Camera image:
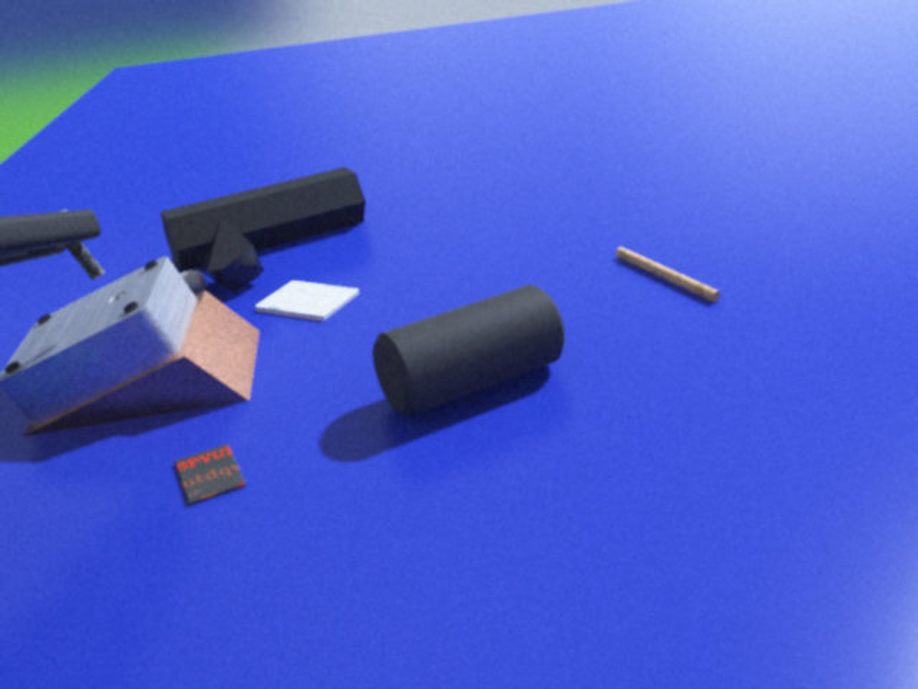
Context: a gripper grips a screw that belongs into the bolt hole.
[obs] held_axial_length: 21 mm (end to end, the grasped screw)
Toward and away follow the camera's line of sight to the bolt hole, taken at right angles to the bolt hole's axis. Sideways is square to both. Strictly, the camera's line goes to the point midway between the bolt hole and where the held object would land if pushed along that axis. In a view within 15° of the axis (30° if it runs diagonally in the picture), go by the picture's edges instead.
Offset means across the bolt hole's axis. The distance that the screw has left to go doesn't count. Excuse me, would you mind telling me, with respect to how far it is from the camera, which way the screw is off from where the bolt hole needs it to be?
Too near the camera

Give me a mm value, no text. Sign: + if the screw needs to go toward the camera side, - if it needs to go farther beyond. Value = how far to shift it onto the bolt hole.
-10
